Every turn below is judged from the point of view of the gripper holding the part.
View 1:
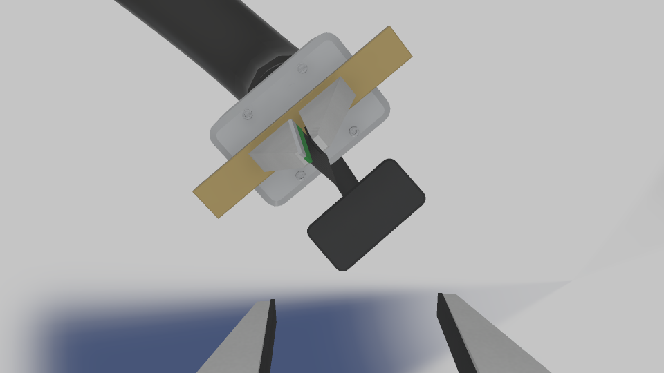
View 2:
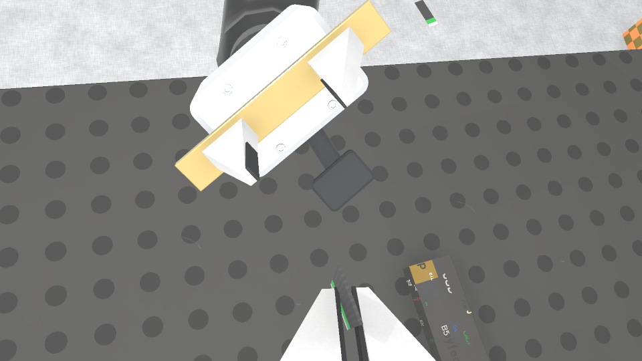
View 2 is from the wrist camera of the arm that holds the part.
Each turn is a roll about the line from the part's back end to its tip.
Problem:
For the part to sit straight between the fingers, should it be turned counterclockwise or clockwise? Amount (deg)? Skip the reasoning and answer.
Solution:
18° clockwise
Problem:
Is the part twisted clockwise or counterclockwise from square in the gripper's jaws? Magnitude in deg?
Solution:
18° counterclockwise
